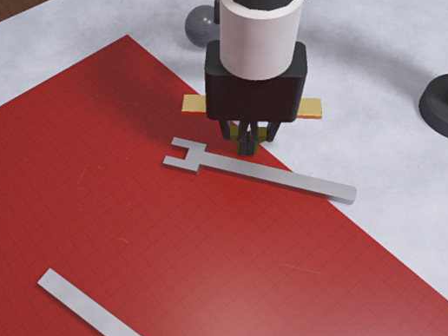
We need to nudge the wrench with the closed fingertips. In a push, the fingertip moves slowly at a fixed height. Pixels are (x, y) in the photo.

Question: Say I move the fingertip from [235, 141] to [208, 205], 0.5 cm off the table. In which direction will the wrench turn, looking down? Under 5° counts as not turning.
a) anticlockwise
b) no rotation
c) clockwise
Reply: a
